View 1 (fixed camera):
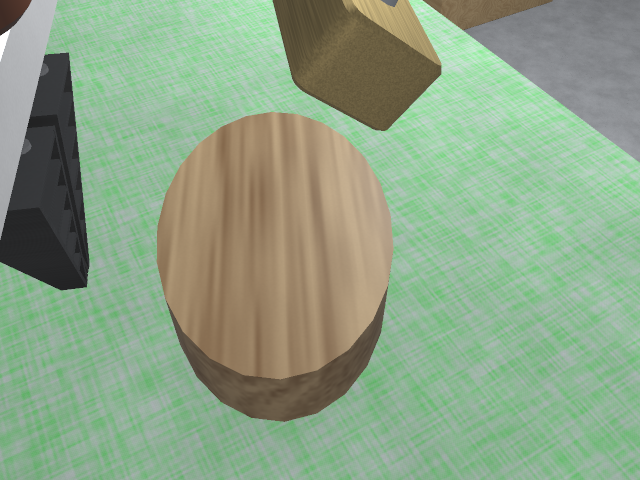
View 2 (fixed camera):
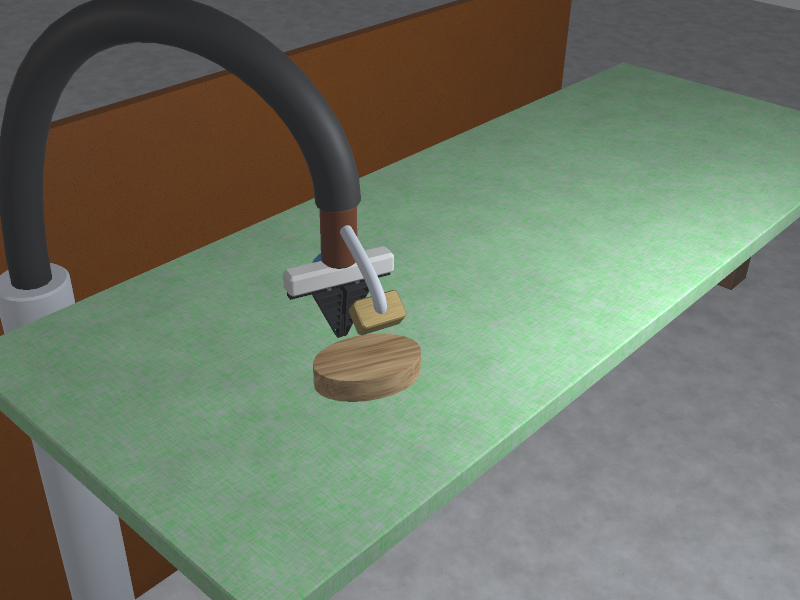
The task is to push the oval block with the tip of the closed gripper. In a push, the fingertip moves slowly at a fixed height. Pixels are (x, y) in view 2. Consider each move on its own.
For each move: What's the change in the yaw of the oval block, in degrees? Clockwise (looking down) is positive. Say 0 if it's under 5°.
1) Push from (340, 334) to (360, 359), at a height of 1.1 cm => 0
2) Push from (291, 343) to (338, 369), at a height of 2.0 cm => -20
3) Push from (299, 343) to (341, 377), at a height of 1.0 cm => -24
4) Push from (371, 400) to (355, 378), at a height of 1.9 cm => 12
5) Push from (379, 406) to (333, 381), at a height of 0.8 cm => 34
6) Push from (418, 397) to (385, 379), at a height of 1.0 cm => 0
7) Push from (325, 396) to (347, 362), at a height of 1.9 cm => 23
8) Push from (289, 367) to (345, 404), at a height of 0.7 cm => -42
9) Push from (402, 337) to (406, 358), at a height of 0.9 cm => 20
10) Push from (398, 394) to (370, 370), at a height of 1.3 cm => 0
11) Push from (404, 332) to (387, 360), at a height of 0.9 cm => 9
